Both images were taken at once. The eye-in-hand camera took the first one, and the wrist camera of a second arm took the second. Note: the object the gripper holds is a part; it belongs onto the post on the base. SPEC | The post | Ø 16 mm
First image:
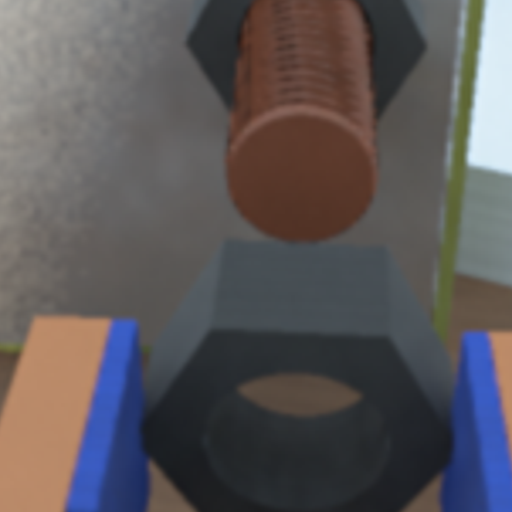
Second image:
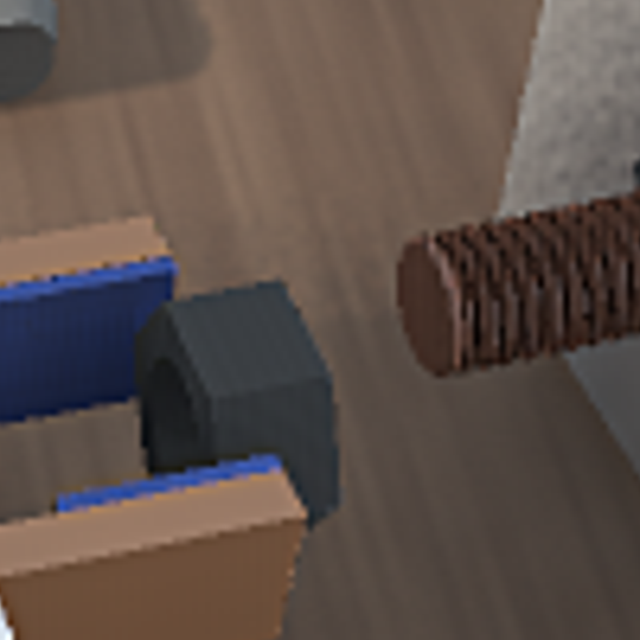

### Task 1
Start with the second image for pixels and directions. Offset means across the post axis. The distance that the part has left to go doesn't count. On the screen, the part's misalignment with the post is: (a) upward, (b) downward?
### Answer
(b) downward
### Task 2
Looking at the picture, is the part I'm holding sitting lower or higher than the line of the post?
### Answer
lower
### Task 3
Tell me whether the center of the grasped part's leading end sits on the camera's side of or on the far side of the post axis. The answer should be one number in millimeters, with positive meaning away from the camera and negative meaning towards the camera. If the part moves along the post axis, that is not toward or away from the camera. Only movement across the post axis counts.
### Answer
7.9
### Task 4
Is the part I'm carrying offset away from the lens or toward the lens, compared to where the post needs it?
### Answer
It's offset away from the lens.
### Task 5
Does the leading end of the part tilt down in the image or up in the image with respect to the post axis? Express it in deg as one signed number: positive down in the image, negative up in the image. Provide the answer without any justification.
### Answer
0.8
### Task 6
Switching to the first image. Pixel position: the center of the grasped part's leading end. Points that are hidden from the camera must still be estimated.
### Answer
(302, 351)
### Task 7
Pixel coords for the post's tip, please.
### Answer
(301, 180)
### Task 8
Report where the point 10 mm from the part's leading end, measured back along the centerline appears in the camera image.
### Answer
(298, 419)
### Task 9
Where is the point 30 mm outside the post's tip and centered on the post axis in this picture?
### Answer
(295, 368)
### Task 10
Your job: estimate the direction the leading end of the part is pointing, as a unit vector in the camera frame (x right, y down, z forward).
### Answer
[0.03, -0.68, 0.73]
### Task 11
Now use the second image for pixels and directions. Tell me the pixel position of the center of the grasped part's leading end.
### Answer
(293, 408)
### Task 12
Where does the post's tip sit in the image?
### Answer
(424, 308)
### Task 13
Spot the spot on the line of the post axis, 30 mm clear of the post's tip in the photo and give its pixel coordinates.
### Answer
(162, 364)
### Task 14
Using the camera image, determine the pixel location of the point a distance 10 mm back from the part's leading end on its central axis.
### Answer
(207, 425)
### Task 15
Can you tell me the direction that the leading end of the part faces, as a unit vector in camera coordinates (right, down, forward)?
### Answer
[0.96, -0.20, 0.18]
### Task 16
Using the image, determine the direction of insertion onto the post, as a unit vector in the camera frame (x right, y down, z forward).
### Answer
[0.96, -0.21, 0.19]
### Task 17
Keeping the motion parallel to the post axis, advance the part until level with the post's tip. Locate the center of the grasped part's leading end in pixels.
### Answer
(411, 382)
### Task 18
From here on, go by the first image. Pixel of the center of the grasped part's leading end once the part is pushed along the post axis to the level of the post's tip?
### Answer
(304, 271)
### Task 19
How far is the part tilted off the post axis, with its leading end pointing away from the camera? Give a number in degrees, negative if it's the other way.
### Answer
-0.2
